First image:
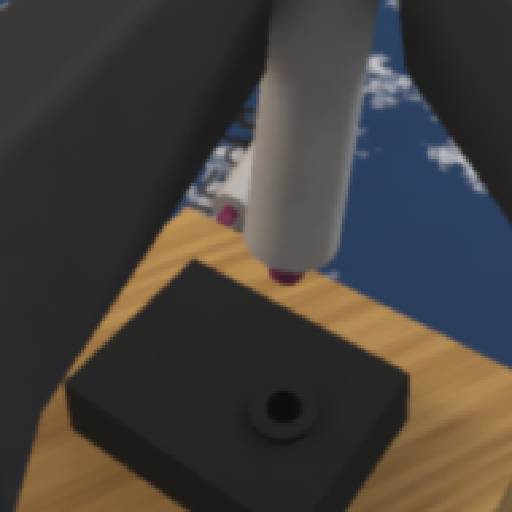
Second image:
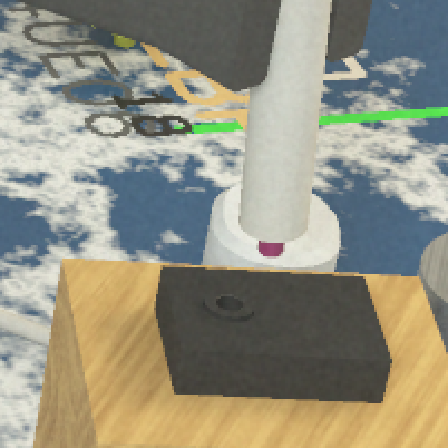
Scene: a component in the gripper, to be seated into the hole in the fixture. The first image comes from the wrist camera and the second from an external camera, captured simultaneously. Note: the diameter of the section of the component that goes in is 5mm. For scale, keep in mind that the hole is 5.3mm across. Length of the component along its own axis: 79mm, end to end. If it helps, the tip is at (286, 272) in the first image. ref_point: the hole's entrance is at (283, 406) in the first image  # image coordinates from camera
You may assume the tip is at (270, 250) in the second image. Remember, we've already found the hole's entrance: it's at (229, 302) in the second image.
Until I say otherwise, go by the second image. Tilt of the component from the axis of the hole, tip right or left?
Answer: right
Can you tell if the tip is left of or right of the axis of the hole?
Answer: right
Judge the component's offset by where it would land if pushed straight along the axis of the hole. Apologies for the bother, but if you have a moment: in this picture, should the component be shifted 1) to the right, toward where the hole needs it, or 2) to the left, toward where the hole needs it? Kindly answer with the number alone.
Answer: 2
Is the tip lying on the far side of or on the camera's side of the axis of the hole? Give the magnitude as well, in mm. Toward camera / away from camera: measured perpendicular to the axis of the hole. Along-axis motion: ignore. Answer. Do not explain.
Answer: camera's side, 5.8 mm
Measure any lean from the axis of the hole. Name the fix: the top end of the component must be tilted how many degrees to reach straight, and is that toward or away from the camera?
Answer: 6 degrees away from the camera
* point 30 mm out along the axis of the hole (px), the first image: (276, 244)
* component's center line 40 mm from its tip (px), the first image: (320, 29)
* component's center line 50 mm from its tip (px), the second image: (292, 26)
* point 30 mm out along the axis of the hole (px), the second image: (255, 169)
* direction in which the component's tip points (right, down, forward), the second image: [-0.03, 0.75, 0.66]
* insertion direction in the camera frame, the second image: [-0.13, 0.81, 0.58]
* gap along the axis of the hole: 16.9 mm
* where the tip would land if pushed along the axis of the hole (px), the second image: (255, 324)
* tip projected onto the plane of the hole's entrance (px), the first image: (289, 358)
